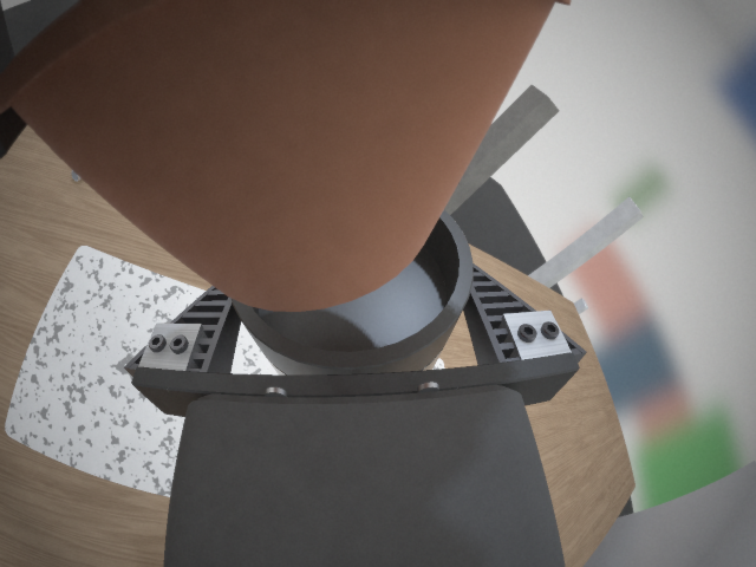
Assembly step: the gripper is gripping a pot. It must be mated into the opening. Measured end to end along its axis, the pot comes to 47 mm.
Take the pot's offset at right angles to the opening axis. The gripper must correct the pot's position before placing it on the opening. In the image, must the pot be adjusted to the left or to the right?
To the right
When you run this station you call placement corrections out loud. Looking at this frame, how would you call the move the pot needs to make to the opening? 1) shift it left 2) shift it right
2
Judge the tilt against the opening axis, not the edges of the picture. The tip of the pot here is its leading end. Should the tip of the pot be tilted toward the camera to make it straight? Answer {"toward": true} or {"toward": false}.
{"toward": true}
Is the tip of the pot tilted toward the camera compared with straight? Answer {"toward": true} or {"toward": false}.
{"toward": false}
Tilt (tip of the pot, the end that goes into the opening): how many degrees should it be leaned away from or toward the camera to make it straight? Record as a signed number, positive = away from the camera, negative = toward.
-2°
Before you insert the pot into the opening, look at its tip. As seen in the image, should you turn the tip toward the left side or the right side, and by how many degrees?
The left side, 2 degrees
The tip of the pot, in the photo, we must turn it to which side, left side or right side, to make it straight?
left
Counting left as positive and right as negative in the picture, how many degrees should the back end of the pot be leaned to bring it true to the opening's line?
-2°
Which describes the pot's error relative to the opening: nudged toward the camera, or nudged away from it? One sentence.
It's nudged toward the camera.
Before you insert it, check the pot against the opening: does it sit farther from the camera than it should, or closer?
Closer
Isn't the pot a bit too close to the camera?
Yes
